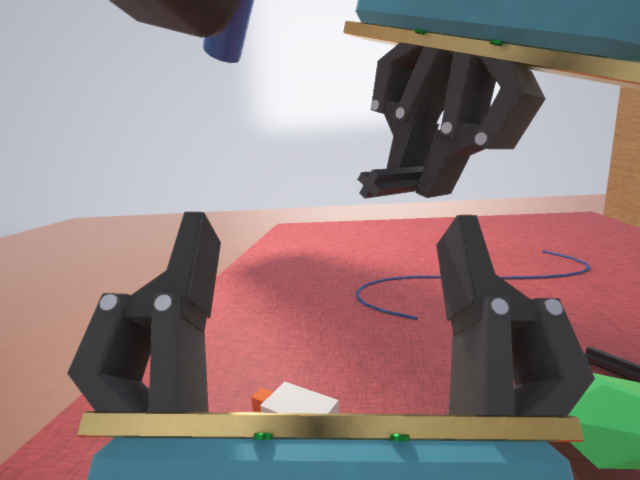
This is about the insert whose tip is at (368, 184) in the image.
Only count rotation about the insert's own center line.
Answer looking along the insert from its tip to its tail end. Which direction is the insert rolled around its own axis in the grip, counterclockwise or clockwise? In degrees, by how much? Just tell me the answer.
Clockwise, 15 deg

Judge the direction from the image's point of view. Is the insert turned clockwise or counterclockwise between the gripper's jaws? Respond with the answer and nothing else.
Clockwise

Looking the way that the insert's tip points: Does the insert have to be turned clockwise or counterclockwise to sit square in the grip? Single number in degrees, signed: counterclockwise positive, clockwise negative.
-15

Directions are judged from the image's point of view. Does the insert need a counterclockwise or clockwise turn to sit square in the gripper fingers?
Counterclockwise
